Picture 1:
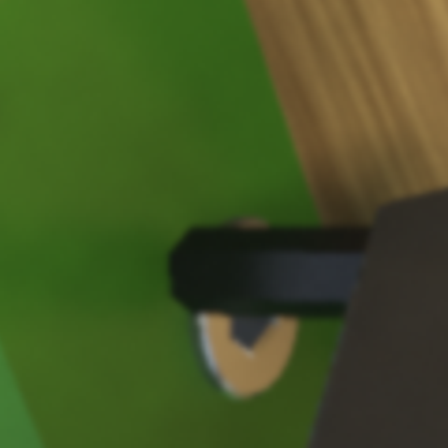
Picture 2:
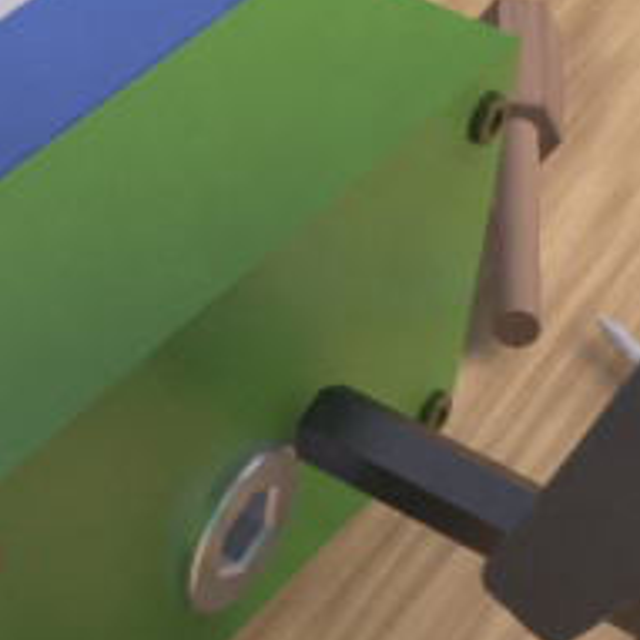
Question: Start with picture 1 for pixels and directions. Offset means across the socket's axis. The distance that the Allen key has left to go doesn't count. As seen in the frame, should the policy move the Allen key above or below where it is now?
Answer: Below

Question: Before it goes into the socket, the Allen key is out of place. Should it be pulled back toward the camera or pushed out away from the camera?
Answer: Pushed out

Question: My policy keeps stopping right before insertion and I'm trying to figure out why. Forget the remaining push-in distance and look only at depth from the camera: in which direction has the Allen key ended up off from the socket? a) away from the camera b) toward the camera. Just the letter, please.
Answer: b
